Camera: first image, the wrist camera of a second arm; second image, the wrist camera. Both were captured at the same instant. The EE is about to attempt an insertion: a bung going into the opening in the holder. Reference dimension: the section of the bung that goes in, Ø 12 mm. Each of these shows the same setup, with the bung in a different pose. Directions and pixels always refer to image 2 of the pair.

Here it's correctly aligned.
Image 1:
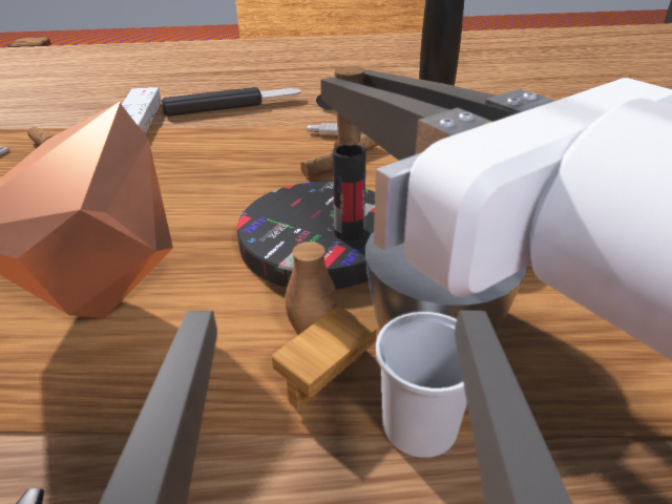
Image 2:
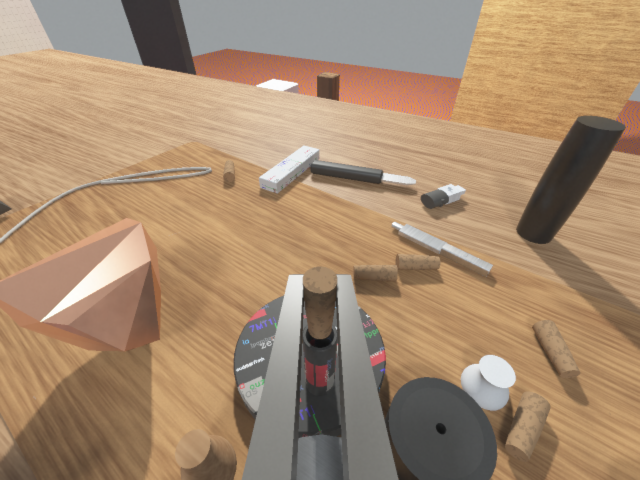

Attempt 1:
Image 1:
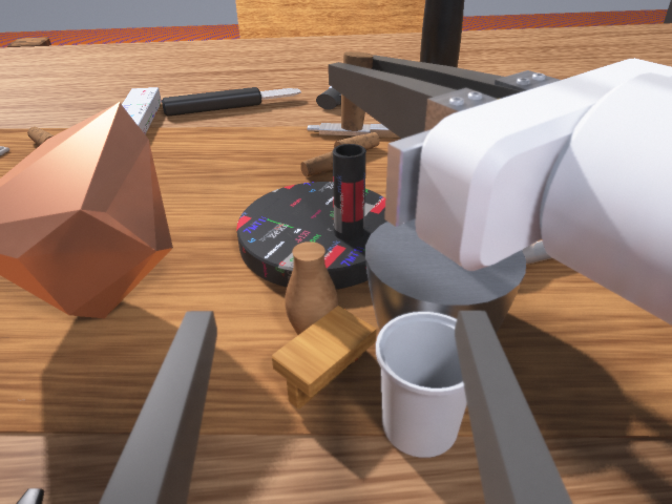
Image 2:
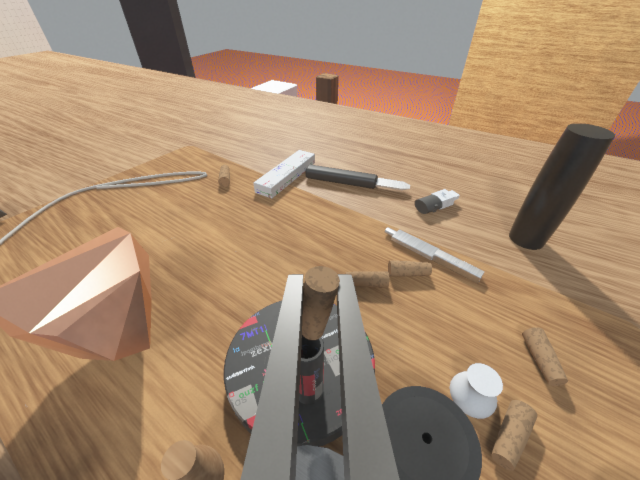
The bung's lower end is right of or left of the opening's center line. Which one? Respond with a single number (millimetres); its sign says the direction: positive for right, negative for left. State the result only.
2.8

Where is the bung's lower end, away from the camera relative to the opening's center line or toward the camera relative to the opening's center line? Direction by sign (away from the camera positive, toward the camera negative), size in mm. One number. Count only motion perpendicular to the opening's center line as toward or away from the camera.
1.5

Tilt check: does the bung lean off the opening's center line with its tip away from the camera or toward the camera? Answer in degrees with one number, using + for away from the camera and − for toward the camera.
-1

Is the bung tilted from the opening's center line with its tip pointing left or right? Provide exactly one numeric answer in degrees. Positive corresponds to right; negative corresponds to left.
-8

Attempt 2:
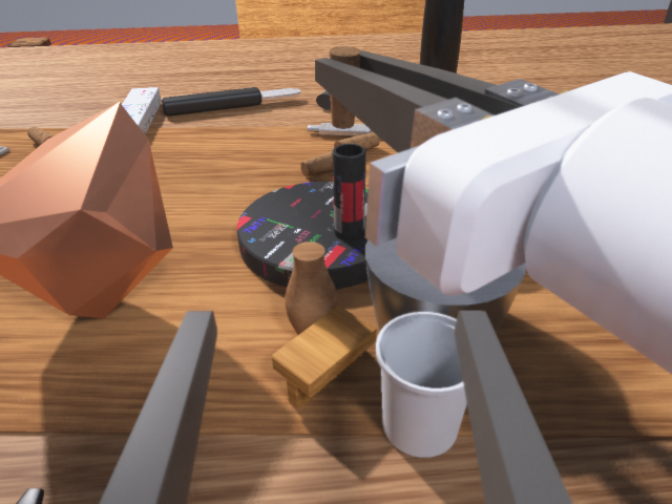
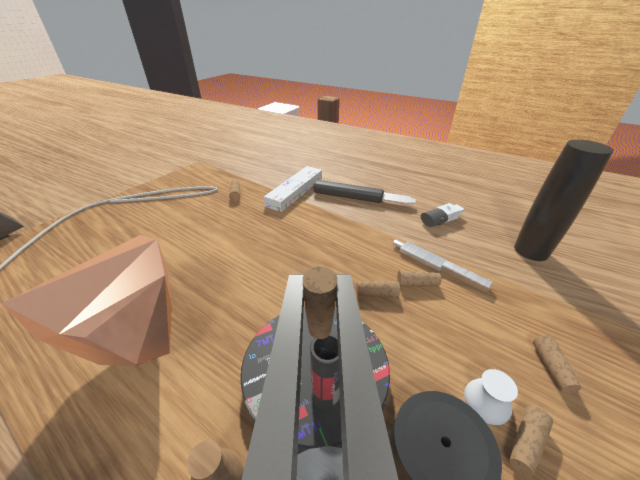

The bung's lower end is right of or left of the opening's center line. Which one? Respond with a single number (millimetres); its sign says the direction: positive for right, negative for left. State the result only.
-3.3

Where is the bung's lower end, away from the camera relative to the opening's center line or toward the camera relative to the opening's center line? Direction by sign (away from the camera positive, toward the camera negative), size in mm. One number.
0.2

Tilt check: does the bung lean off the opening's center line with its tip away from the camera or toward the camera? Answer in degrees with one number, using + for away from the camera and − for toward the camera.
3

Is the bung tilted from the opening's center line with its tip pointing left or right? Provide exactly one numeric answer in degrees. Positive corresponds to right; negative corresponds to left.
0

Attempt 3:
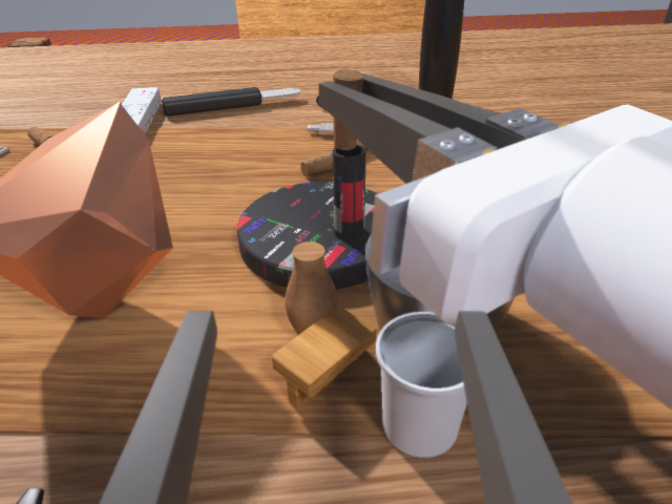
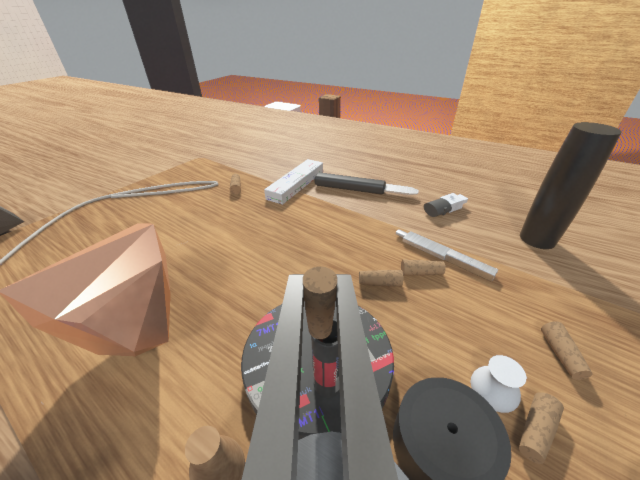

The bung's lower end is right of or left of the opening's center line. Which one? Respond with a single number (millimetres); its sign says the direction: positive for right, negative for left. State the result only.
-3.7

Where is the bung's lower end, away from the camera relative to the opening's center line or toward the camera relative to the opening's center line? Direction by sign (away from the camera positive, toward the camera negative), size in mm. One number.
-1.8

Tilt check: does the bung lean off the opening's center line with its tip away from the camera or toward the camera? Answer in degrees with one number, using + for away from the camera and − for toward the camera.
4

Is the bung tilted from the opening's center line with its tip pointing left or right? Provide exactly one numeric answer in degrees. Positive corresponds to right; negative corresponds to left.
-1
